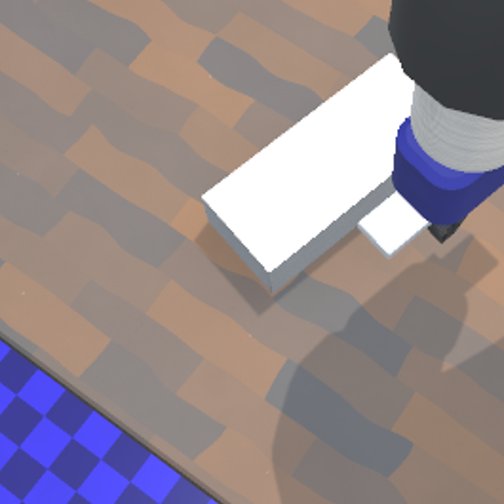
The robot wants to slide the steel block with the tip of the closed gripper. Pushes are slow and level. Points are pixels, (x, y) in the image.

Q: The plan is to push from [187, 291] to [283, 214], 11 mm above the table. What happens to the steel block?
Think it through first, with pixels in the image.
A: In the image, it goes mostly right.
The center of mass is at [333, 170].
The push's line passes through the center of mass.
Pushing right, through the center of mass, slides it with almost no turn.
Answer: It slides along with almost no turn.
